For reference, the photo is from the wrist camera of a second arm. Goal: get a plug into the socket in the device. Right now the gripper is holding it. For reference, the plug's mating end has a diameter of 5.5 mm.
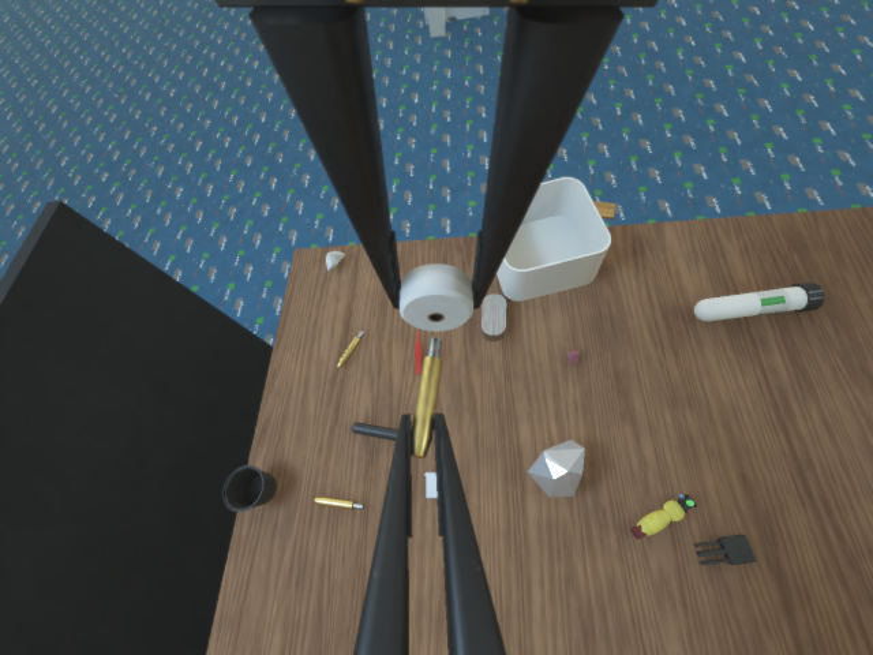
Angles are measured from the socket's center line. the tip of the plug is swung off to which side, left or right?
right
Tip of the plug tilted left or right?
Right
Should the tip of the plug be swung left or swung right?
It should be swung left.
